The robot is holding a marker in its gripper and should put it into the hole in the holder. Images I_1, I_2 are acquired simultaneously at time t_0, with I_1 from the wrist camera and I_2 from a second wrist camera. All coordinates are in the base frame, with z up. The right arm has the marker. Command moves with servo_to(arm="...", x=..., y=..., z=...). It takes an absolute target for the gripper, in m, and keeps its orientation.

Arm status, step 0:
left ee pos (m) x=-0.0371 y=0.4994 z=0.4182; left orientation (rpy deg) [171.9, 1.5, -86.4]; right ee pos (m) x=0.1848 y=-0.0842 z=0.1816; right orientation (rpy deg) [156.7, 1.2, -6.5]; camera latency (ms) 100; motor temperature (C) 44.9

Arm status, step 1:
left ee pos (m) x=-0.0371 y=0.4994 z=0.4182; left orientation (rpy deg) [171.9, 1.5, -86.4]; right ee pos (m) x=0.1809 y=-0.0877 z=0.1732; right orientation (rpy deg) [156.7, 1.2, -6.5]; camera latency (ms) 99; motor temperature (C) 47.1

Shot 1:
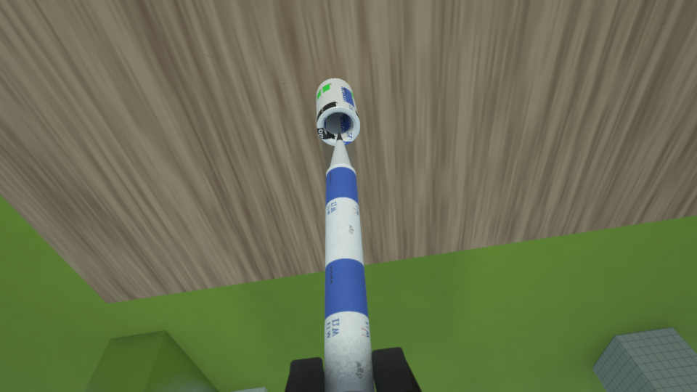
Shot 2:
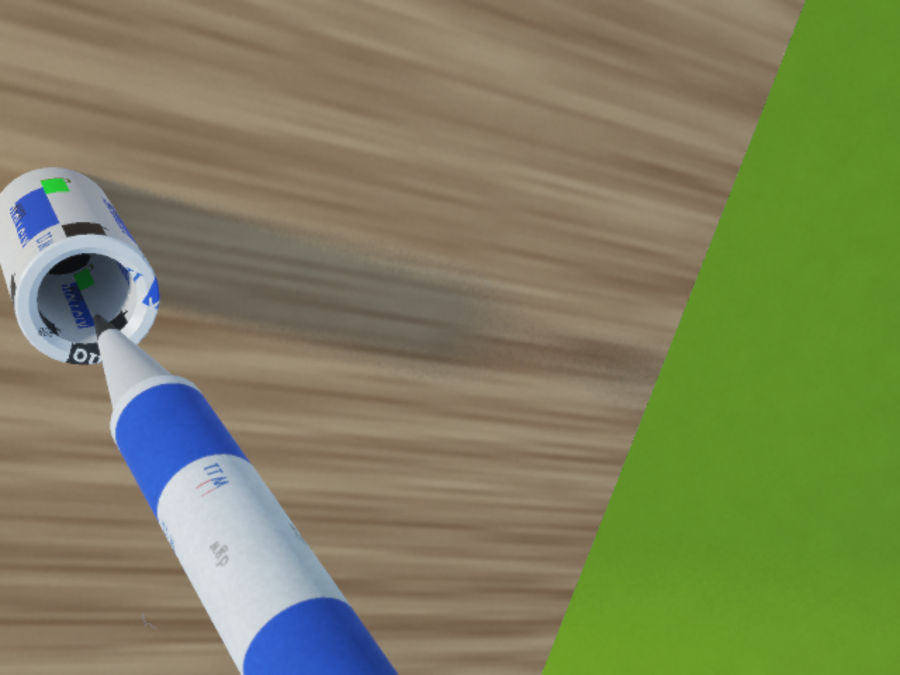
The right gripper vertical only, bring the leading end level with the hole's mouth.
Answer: servo_to(arm="right", x=0.1809, y=-0.0877, z=0.1658)
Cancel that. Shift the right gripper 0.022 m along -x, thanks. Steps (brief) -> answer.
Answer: Now at x=0.1809 y=-0.0877 z=0.1732
Move by x=-0.0220 y=0.0000 z=0.0000
x: 0.1809 - 0.0220 = 0.1589
y: -0.0877 + 0.0000 = -0.0877
z: 0.1732 + 0.0000 = 0.1732
=> servo_to(arm="right", x=0.1589, y=-0.0877, z=0.1732)
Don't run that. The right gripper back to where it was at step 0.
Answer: servo_to(arm="right", x=0.1848, y=-0.0842, z=0.1816)
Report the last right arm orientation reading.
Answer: [156.7, 1.2, -6.5]
